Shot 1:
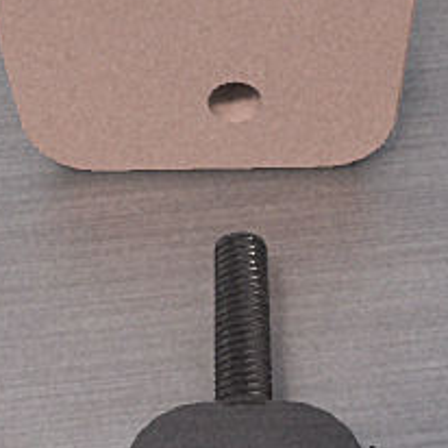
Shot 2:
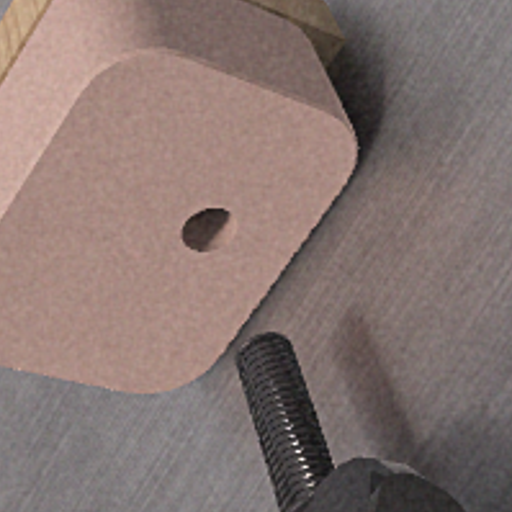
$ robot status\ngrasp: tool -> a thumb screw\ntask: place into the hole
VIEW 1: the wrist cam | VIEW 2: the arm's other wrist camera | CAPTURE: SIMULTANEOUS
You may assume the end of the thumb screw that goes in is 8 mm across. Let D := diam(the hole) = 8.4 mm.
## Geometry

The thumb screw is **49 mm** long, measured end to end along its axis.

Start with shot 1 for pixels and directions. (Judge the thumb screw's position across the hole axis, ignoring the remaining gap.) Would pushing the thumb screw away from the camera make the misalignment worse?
Yes
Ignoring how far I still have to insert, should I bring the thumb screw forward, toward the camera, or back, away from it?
I should bring it forward.
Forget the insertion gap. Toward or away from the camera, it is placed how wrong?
Too far away from the camera
